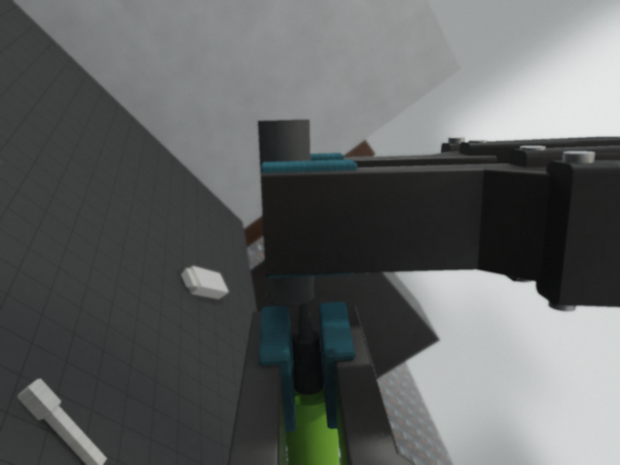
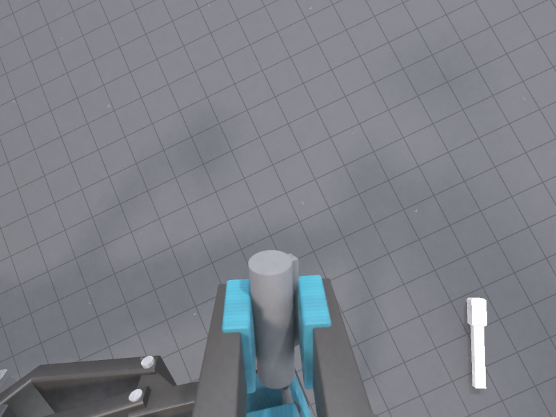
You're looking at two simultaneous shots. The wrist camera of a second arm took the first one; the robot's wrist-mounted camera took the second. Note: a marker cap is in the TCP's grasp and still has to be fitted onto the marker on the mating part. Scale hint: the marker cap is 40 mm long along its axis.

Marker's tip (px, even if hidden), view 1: (303, 301)
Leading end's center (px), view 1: (290, 297)
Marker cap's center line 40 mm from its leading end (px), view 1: (283, 120)
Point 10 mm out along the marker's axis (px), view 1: (300, 262)
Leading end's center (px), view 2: (276, 374)
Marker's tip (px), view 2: (285, 386)
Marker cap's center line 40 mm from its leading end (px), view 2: (270, 262)
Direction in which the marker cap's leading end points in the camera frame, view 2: [0.04, 0.88, 0.47]
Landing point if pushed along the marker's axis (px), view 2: (277, 379)
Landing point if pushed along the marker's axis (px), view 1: (290, 306)

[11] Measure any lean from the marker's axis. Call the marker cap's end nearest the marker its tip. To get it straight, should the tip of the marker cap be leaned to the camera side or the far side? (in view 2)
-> Lean it 2.7° to the camera side.

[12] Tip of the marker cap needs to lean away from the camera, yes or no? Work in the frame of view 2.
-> No

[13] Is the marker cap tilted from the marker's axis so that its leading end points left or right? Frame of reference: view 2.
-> Left

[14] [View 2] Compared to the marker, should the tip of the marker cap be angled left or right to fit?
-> Right.

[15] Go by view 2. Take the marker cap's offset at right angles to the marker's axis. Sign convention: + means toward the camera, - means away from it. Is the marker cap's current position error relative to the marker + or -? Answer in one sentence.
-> The error is -.
